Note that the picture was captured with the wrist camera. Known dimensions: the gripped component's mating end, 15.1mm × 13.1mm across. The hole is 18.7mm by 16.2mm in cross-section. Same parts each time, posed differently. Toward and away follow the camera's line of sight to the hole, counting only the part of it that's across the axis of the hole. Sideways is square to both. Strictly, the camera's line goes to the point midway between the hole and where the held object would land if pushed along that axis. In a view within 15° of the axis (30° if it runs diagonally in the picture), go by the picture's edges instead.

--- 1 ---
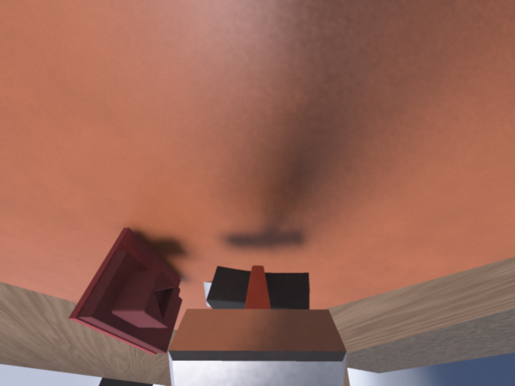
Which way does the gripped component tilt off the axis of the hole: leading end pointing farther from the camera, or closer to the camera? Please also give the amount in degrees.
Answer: 0.4 deg farther
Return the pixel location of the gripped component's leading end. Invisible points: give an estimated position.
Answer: [208, 289]
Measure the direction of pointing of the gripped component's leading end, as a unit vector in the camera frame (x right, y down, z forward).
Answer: [-0.97, 0.01, 0.25]
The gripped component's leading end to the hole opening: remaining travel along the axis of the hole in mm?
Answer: 27.7 mm

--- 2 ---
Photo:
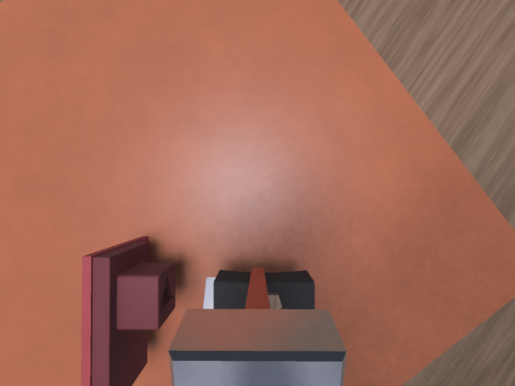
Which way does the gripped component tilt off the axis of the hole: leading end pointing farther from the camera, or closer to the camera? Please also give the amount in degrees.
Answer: 0.3 deg farther
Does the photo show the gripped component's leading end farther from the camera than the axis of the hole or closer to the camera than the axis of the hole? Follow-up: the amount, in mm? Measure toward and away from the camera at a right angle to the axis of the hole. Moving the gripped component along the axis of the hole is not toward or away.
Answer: 0.2 mm closer
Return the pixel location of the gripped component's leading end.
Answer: [206, 293]
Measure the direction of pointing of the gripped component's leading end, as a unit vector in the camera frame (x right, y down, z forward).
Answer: [-1.00, 0.00, 0.00]
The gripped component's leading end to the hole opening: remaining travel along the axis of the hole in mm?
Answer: 20.4 mm

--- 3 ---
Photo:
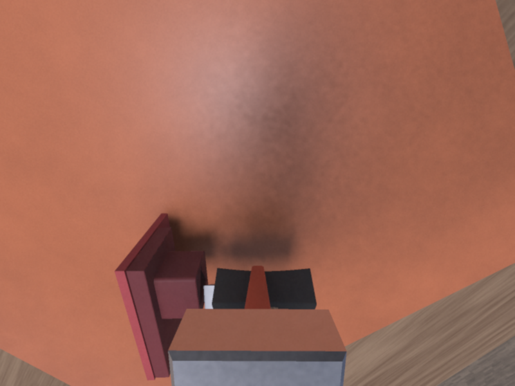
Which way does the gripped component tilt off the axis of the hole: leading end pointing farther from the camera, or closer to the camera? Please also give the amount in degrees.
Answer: 1.1 deg farther
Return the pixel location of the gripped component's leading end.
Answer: [206, 293]
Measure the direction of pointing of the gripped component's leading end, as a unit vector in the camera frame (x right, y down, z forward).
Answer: [-1.00, 0.00, 0.00]
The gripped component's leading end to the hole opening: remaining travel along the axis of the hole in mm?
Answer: 2.3 mm

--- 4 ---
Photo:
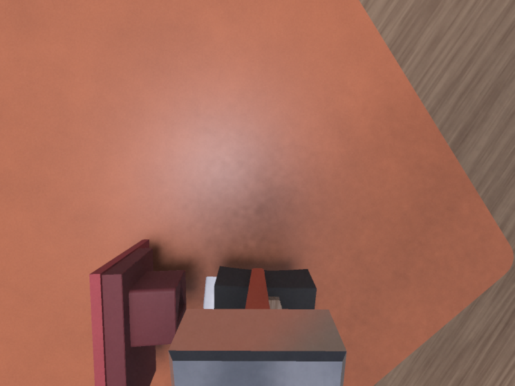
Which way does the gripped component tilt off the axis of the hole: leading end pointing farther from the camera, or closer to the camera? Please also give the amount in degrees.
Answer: 3.0 deg farther
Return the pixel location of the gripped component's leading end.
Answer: [206, 291]
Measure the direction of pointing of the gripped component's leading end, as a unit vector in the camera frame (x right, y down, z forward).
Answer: [-1.00, -0.04, -0.03]
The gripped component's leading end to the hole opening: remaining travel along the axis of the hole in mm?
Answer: 11.7 mm

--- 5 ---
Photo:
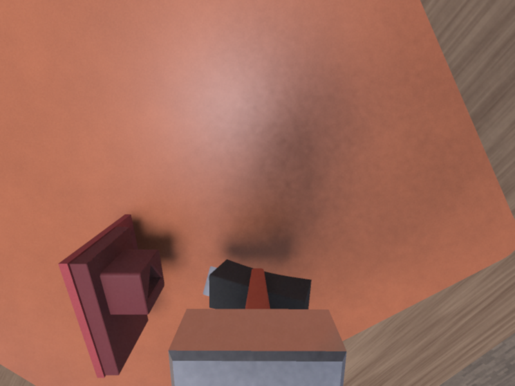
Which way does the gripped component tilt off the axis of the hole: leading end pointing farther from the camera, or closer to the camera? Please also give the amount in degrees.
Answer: 17.3 deg farther
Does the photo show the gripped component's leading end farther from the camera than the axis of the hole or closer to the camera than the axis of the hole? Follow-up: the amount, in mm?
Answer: 3.1 mm farther
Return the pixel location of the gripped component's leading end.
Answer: [210, 279]
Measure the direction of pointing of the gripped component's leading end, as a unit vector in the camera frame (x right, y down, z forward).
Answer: [-0.93, -0.12, 0.35]
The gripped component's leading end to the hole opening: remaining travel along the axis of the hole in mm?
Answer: 30.8 mm

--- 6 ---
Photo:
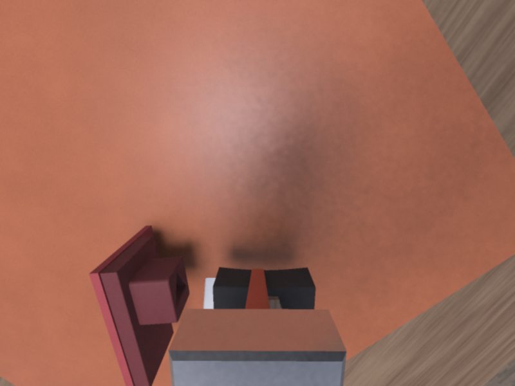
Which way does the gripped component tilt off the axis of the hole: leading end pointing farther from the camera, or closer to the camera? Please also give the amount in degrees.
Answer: 2.6 deg closer
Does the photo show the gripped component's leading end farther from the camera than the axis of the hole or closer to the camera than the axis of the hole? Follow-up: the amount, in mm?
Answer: 4.8 mm closer
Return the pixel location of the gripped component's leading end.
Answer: [206, 292]
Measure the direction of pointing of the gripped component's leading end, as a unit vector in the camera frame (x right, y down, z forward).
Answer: [-1.00, 0.00, 0.00]
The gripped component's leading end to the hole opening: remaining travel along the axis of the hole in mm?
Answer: 15.8 mm

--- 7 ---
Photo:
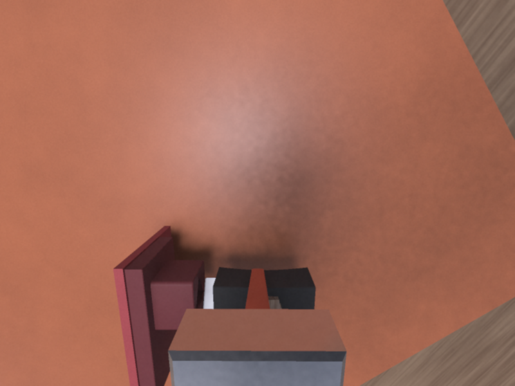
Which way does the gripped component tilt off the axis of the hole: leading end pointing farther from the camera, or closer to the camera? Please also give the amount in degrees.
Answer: 0.0 deg
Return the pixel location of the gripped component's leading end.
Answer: [206, 292]
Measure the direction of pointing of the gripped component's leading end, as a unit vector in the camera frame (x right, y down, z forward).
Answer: [-1.00, 0.00, 0.00]
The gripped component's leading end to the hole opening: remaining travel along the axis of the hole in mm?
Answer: 3.2 mm

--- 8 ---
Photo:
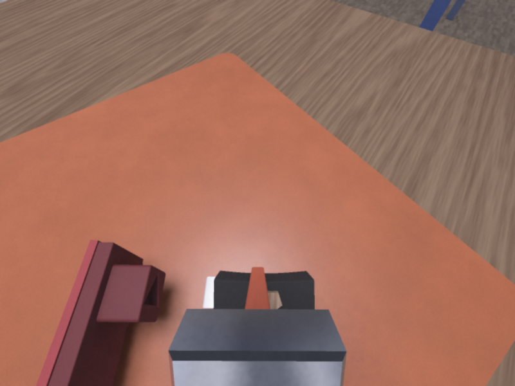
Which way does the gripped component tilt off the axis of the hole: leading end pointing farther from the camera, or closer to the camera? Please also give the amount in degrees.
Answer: 0.5 deg farther
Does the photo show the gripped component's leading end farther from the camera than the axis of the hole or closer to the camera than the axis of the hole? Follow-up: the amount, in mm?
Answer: 3.3 mm closer
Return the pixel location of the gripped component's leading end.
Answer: [206, 293]
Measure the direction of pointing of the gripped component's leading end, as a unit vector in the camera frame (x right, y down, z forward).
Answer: [-1.00, 0.00, 0.00]
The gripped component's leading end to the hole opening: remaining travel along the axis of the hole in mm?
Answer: 28.8 mm
